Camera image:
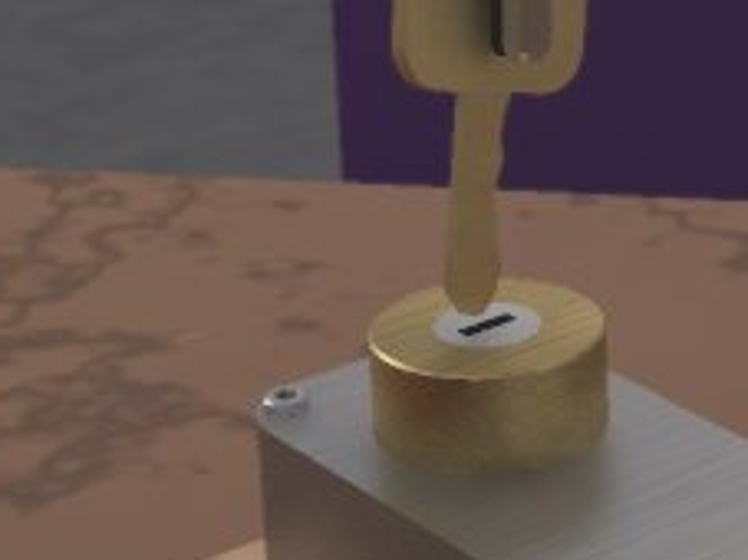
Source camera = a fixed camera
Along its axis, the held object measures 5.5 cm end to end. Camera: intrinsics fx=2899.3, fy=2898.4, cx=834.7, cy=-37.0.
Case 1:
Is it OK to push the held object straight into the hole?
No. Swing the held object's top 6° left and 16° to the near side, pivoting on its lower end. Move the held object 2.0 mm right and 1.4 mm to the far side. Then guide it straight in.

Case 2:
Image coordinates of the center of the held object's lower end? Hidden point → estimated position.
(471, 314)

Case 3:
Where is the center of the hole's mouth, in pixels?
(487, 325)

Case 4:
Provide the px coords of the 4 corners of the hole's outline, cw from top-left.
(456, 331), (507, 313), (518, 319), (467, 337)

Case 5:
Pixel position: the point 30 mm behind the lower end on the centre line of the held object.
(487, 75)

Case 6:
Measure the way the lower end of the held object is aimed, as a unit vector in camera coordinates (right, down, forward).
[-0.07, 1.00, 0.00]

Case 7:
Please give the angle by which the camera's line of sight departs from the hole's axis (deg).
66°

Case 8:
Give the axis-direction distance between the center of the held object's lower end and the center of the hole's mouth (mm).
2.2 mm

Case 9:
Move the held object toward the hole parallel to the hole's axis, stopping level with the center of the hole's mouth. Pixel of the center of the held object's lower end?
(471, 330)

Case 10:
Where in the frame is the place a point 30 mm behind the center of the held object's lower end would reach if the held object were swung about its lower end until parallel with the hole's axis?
(460, 88)

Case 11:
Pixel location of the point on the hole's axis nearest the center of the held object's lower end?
(486, 308)
